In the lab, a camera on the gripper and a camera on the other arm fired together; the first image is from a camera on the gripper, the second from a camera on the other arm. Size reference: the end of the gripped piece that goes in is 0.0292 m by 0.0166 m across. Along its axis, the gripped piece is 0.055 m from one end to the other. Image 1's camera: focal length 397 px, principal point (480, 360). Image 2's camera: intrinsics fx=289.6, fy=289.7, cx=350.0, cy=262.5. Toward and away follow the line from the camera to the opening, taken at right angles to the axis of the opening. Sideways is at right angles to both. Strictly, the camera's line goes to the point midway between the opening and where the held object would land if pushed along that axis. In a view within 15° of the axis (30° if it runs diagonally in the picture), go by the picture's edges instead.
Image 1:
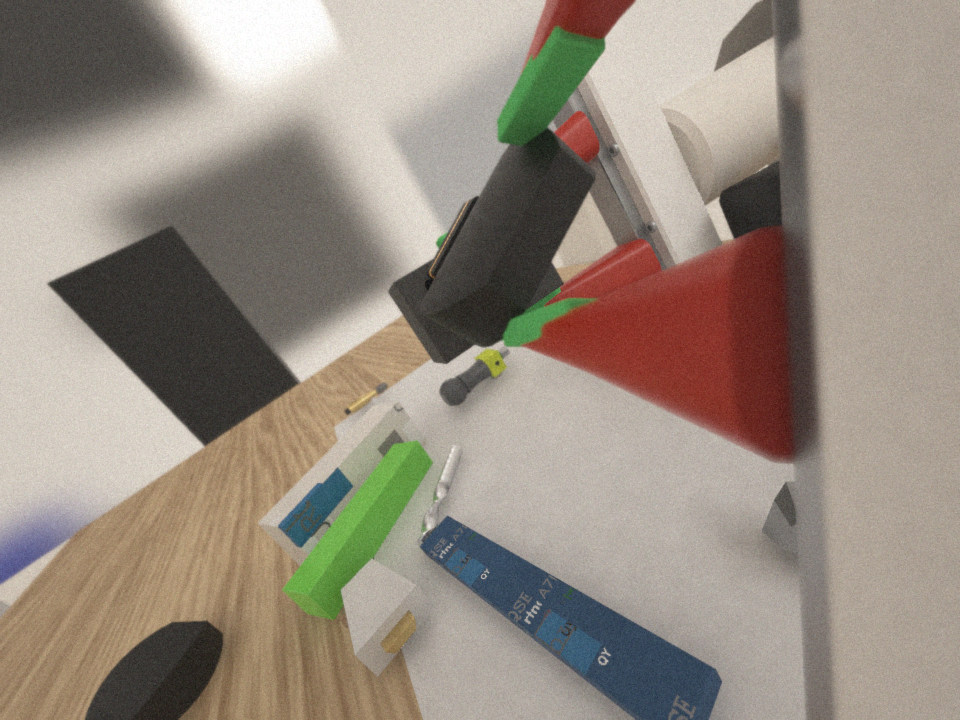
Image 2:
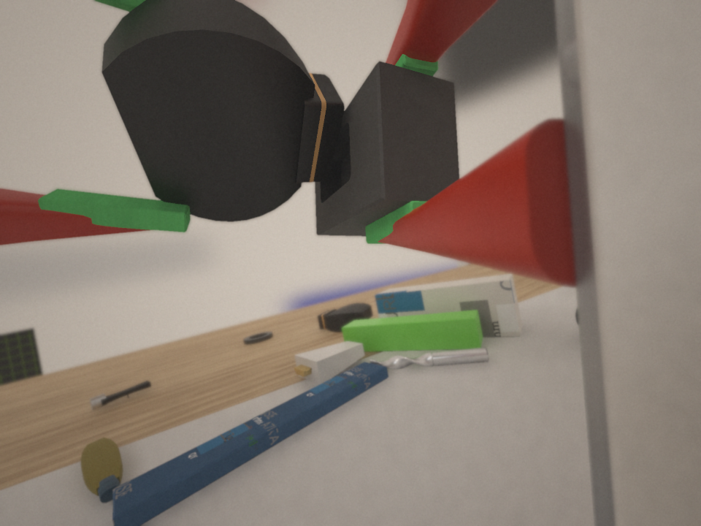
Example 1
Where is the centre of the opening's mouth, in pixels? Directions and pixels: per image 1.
(470, 282)
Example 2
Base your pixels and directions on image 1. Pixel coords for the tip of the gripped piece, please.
(463, 251)
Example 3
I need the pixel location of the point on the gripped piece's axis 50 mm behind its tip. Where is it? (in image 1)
(532, 232)
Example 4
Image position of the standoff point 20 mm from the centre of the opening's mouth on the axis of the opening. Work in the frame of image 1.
(488, 272)
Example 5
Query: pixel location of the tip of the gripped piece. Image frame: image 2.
(328, 132)
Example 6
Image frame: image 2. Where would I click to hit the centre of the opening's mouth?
(333, 167)
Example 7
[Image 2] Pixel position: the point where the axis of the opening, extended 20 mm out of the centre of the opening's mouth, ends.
(273, 160)
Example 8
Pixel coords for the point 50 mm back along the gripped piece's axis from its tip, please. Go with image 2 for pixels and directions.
(153, 132)
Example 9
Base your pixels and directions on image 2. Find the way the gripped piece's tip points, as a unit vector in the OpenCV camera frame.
[0.91, -0.17, 0.38]
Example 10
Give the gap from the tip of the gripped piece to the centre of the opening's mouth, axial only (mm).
2.3 mm
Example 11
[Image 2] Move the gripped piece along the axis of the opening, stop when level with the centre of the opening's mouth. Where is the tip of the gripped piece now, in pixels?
(334, 133)
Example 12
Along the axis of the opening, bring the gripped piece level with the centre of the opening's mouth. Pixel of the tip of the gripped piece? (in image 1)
(461, 252)
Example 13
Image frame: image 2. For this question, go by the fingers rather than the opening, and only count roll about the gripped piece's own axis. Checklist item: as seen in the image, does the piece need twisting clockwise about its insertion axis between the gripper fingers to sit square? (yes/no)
No
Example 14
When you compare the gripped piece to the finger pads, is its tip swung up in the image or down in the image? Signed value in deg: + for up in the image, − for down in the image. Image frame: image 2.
11
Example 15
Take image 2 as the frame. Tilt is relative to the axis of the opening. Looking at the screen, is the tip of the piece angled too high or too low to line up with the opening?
Too high
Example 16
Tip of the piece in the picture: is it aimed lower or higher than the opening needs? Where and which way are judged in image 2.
higher
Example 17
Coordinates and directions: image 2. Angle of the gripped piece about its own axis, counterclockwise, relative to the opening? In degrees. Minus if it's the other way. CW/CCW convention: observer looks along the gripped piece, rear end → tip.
29
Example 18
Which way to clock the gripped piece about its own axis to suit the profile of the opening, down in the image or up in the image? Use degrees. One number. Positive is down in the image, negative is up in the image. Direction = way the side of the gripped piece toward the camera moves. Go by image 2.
29
